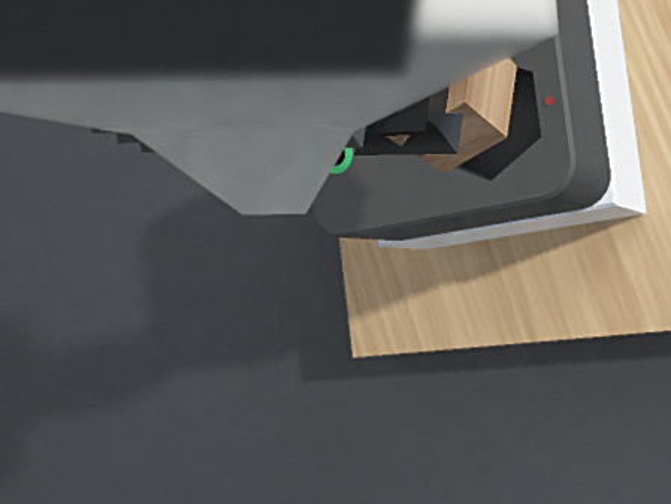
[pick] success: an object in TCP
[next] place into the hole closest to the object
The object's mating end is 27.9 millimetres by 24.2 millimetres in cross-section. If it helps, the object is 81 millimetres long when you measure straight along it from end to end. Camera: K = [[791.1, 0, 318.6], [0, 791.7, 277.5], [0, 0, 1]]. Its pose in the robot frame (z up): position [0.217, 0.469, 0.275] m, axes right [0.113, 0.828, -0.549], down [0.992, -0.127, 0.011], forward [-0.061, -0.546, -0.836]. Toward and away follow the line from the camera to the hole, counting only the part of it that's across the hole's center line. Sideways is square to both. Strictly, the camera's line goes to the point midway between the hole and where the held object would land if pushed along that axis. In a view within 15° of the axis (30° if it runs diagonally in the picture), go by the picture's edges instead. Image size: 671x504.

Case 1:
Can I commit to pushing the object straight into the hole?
Not yet. Tilt the object's rear end 8.5° toward the bottom of the picture and 5.9° nearer to the camera, pivoting on its tip. Turn it 11.8° anticlockwise, as seen from its rear end. Shift the object 8 mm further from the camera. Then slide it straight in.

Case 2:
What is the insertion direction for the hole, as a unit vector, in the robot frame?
[0.00, 0.00, -1.00]

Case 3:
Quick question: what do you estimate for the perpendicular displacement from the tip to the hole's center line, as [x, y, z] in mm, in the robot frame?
[-4.3, -6.3, 0.0]

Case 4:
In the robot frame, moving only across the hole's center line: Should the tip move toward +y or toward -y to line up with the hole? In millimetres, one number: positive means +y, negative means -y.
-6

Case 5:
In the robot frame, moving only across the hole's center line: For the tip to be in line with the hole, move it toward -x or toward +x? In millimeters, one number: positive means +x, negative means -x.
-4
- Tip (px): (456, 107)
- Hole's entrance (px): (482, 118)
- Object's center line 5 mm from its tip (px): (445, 98)
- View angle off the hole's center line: 23.9°
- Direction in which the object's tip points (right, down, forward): [0.56, 0.17, 0.81]
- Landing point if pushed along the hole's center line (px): (510, 129)
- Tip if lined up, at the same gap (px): (425, 94)
